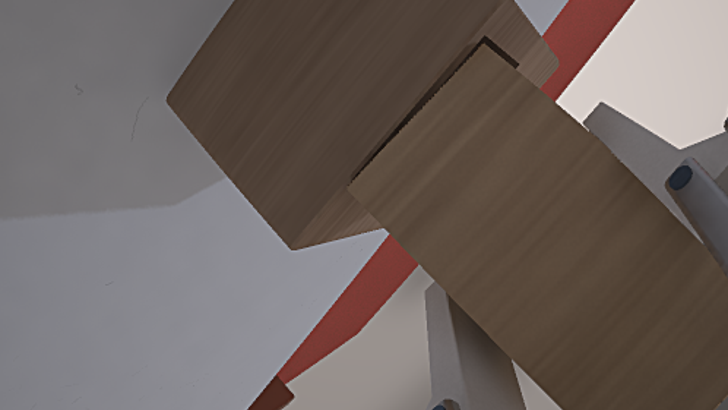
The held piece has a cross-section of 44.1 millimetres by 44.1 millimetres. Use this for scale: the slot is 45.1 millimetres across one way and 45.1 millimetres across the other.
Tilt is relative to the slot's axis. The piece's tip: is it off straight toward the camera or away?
Away, by 6°.
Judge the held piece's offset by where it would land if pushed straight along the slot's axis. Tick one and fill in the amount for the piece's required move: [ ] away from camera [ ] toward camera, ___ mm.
Away from camera, 5.1 mm
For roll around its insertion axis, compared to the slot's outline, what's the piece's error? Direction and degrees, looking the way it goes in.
Clockwise 12°
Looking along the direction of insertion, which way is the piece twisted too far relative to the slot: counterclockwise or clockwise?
clockwise
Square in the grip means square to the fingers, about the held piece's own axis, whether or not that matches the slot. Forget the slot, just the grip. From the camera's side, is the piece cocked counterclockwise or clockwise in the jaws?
clockwise
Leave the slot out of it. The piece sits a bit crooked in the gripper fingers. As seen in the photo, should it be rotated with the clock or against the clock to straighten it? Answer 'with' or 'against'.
against
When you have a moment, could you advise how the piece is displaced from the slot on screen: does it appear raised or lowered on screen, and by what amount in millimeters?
Lowered, 6.1 mm
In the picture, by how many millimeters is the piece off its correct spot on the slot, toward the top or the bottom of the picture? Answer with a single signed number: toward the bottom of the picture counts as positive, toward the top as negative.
+6.1 mm
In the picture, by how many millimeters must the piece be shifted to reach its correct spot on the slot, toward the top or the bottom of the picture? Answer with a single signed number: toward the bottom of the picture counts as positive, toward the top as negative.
-6.1 mm
